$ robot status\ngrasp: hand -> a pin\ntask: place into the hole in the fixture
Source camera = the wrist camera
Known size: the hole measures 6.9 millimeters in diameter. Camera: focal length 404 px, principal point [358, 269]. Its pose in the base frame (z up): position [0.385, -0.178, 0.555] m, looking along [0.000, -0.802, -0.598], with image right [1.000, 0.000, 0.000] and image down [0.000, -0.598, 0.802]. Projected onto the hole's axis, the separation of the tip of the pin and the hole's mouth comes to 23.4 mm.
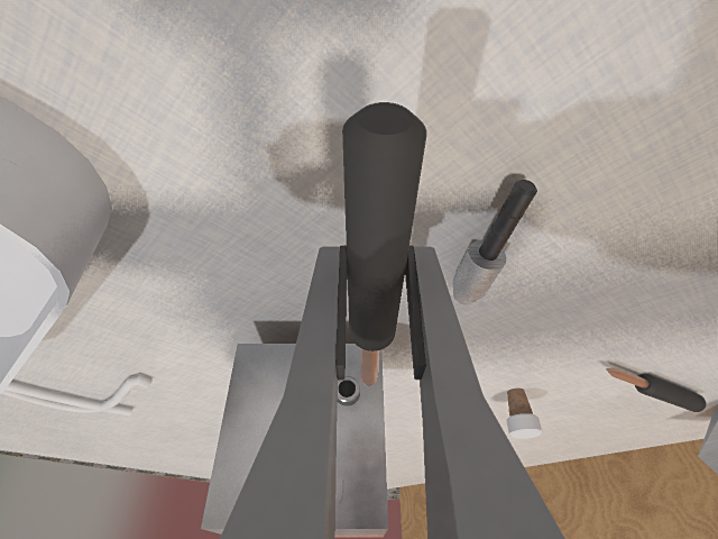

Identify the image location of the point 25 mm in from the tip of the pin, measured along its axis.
[371, 352]

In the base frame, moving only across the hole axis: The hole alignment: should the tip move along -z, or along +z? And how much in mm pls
7.8 mm -z

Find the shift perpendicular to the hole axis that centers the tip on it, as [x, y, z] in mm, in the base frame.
[-7.9, 0.0, -7.8]

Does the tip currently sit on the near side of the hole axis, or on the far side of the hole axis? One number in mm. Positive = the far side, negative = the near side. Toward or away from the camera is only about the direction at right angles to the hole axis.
-7.9

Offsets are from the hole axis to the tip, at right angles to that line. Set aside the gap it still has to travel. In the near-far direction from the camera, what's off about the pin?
It's too near the camera.

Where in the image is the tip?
[368, 385]

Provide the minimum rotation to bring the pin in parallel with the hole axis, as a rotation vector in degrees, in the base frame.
[0, 0, 0]

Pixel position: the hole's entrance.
[346, 388]

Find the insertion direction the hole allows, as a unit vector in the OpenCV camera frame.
[0.00, 0.60, 0.80]

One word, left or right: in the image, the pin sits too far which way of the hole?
right

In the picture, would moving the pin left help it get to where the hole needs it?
Yes

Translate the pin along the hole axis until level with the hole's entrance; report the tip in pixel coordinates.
[367, 408]

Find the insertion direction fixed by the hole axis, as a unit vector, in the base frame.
[0.00, -1.00, 0.00]

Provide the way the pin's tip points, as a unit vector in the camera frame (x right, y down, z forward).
[0.00, 0.60, 0.80]

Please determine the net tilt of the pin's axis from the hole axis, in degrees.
0
